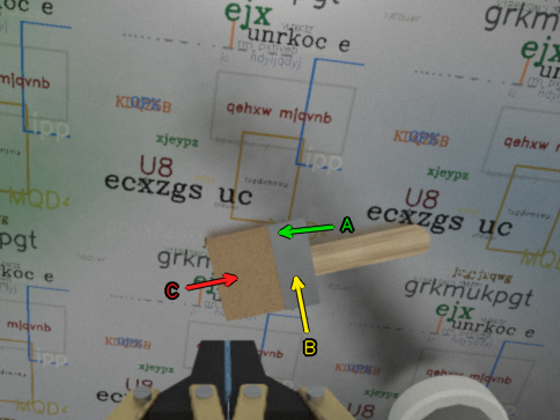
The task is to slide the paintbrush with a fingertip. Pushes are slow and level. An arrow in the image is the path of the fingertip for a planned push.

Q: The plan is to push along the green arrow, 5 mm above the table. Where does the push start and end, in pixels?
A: From (332, 227) to (281, 232)

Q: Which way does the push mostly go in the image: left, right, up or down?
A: left

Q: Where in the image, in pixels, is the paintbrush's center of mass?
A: (296, 264)

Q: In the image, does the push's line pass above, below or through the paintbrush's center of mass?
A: Above it

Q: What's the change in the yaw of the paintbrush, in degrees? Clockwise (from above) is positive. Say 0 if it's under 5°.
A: -22
